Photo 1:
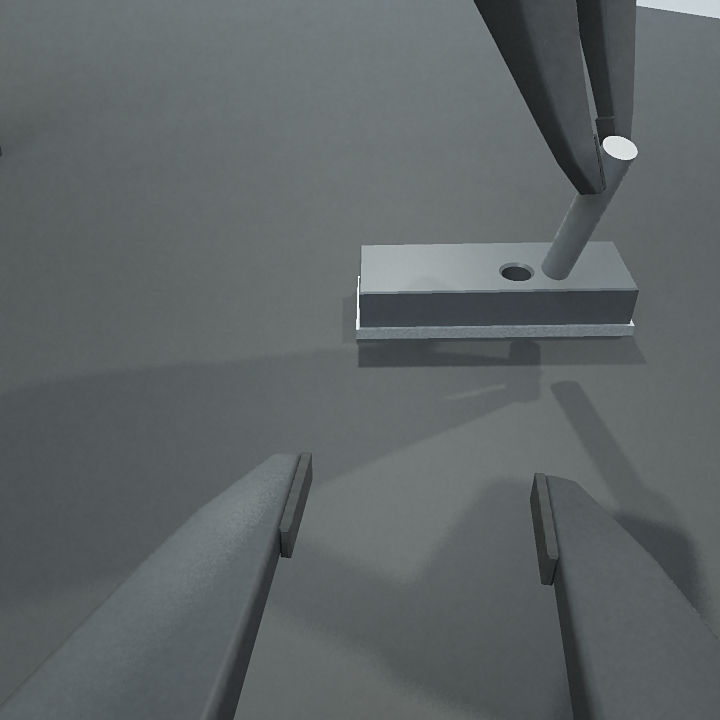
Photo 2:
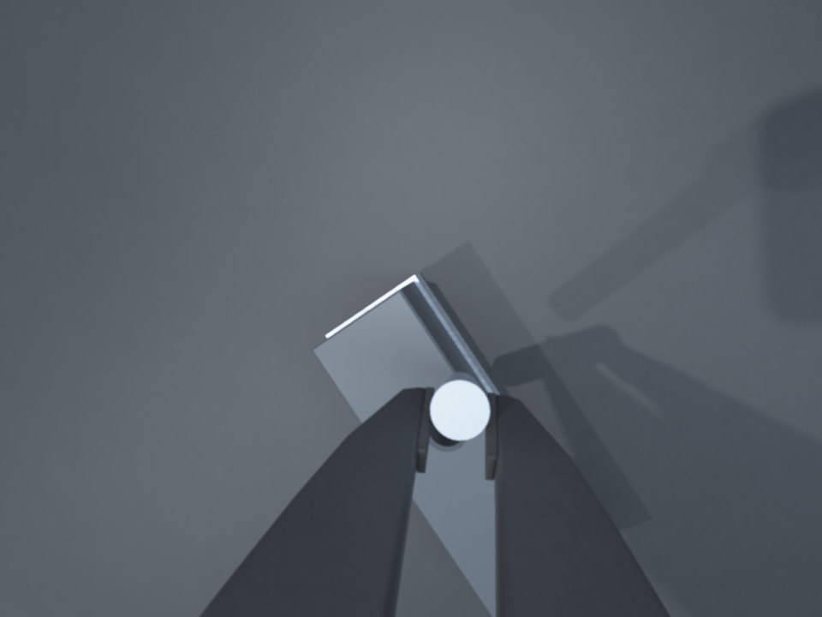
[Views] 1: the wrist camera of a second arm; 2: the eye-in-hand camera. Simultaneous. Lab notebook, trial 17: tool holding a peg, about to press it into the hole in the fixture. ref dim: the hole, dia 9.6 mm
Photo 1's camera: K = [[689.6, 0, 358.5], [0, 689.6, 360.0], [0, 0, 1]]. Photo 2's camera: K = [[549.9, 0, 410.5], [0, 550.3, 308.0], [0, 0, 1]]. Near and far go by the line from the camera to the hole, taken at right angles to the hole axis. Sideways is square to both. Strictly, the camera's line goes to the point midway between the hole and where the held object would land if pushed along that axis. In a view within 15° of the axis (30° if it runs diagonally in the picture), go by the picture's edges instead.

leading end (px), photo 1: (555, 269)
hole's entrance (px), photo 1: (516, 271)
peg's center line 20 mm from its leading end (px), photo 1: (579, 222)
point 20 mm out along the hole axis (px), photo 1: (524, 216)
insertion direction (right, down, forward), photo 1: [0.03, 0.77, 0.63]
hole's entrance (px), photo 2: (445, 430)
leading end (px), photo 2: (459, 391)
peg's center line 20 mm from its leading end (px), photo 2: (459, 397)
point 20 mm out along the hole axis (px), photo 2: (427, 467)
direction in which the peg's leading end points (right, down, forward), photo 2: [0.09, 0.09, 0.99]
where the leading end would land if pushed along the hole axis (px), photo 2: (465, 379)
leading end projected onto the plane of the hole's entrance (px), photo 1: (551, 292)

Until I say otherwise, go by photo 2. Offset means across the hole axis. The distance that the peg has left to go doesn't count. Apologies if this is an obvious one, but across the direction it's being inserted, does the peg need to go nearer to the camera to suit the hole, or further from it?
further

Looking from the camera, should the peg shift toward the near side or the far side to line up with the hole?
Far side

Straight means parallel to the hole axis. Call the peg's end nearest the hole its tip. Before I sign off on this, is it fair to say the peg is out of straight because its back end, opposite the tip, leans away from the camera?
No

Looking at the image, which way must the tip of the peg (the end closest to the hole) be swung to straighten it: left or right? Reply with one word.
right

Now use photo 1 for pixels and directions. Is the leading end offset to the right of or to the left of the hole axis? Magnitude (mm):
11.7 mm right

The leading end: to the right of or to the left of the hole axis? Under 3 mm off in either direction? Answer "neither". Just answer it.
right
